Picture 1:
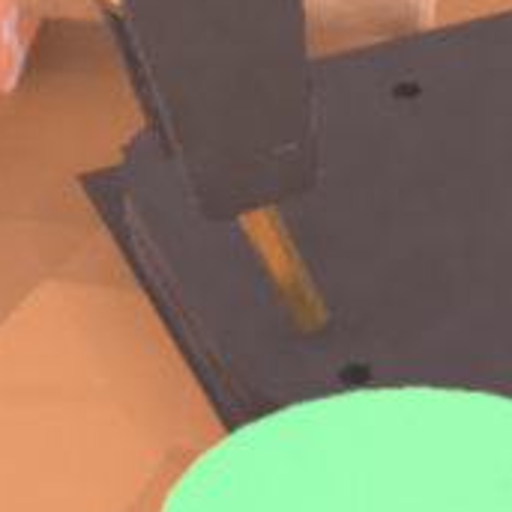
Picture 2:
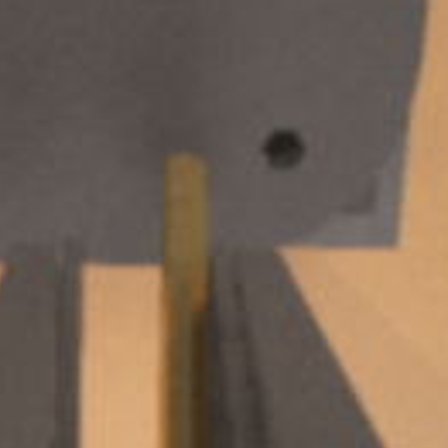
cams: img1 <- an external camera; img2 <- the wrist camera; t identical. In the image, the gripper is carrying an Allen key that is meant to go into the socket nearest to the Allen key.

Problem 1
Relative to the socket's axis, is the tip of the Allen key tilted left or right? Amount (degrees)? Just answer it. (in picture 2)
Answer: 9° right
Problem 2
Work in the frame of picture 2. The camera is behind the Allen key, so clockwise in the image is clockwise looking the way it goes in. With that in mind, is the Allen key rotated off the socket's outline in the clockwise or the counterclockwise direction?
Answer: It's rotated off in the counterclockwise direction.
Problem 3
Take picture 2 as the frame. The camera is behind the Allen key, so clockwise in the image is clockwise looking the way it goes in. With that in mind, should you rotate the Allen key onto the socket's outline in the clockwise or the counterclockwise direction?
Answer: Rotate it in the clockwise direction.
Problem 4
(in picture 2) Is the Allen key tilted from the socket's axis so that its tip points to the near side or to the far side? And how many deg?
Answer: 14° to the near side
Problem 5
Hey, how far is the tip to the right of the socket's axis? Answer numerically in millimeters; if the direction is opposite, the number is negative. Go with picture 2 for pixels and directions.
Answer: -8.1
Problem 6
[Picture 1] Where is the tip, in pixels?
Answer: (312, 323)
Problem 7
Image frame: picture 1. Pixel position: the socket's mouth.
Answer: (356, 374)
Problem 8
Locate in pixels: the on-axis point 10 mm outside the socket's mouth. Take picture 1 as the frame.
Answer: (348, 289)
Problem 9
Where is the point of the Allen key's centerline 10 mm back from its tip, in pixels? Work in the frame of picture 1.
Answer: (274, 246)
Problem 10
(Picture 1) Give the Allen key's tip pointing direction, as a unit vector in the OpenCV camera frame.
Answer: [0.32, 0.73, 0.60]
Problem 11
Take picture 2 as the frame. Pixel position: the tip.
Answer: (183, 168)
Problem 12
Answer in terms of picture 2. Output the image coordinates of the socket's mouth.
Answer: (283, 150)
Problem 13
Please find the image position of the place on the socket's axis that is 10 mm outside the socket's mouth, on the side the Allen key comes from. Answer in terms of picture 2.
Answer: (299, 189)
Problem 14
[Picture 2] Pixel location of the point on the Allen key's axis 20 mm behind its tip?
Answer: (183, 326)
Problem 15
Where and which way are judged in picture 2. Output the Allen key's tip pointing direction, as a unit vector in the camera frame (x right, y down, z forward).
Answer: [0.04, -0.62, 0.79]
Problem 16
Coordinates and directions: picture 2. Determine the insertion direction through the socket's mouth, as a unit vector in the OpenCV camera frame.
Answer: [-0.04, -0.37, 0.93]
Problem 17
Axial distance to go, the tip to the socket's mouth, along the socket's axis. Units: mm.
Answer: 1.2 mm
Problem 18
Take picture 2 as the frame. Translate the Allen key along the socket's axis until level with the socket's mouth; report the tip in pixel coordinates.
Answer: (182, 164)
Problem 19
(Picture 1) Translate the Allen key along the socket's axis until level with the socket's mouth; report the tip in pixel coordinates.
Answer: (313, 333)
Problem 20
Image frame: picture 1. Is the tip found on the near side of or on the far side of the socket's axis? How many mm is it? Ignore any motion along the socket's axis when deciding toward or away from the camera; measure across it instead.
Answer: 7.4 mm to the far side
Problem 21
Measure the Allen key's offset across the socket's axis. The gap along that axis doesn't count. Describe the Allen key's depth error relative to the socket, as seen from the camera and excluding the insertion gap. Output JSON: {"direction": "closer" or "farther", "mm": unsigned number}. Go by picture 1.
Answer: {"direction": "farther", "mm": 7.4}
